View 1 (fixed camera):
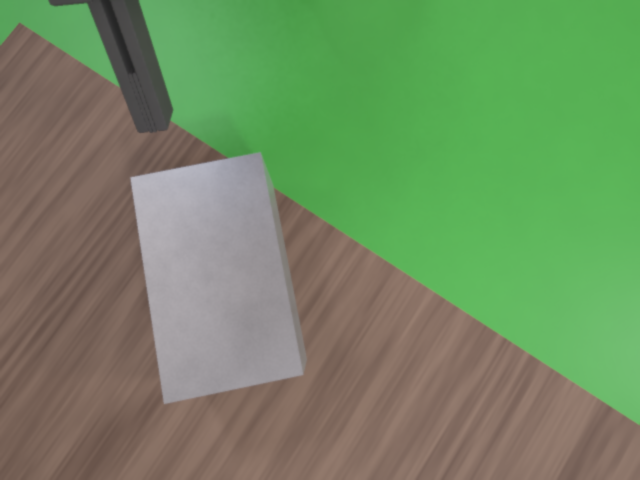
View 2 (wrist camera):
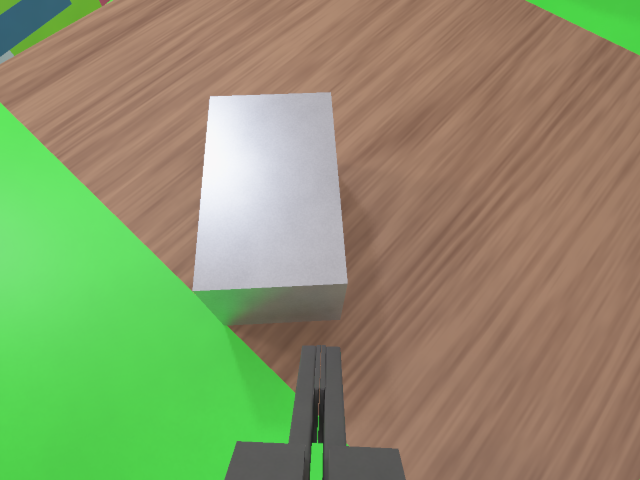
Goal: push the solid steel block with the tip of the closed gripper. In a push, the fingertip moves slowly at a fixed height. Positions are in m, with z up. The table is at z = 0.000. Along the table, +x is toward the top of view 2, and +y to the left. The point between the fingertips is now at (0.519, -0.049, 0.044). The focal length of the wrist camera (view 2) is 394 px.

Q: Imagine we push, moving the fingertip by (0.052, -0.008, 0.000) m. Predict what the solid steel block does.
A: It slides, and turns counterclockwise by about 15° (seen from above).

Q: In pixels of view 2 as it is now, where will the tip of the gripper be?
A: (337, 243)

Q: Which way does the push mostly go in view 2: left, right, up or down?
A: up

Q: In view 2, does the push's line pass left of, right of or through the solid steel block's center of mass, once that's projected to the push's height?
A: Right of it
